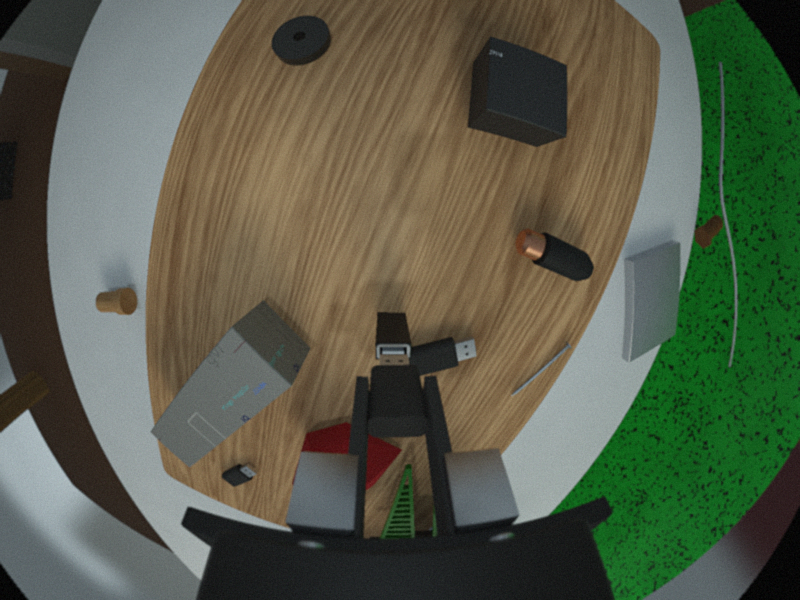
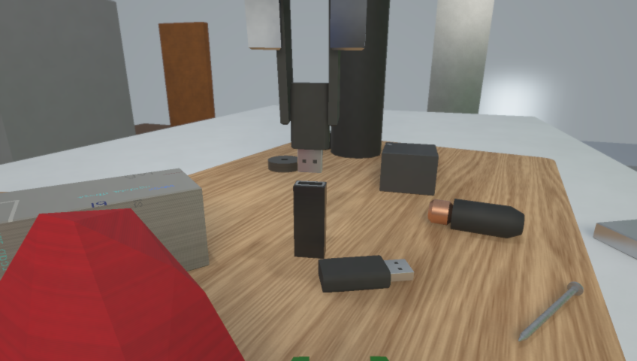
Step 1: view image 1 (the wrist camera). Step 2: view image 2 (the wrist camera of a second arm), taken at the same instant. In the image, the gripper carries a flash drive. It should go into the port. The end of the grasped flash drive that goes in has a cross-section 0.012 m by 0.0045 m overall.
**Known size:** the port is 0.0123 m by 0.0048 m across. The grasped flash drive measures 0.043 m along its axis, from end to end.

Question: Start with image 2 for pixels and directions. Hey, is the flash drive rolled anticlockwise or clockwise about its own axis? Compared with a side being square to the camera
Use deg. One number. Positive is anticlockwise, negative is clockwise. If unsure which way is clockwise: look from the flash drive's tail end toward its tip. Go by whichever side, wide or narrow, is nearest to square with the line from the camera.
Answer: -8
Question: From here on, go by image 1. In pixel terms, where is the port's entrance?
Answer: (393, 351)
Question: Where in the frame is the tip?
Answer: (393, 359)
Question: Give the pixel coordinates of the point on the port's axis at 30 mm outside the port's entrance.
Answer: (395, 391)
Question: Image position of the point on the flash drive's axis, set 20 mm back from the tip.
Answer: (395, 385)
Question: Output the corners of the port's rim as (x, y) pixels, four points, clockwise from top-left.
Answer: (379, 347), (407, 347), (406, 356), (379, 356)
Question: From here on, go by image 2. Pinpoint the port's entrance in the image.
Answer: (310, 183)
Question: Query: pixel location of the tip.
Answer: (310, 171)
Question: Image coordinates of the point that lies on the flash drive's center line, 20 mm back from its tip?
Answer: (310, 131)
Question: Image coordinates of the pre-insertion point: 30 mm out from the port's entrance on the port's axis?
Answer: (310, 123)
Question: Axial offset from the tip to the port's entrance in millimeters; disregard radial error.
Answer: 6.4 mm
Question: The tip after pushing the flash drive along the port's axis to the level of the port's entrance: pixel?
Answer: (310, 183)
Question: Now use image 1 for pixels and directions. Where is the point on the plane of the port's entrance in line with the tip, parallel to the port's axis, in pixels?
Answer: (393, 352)
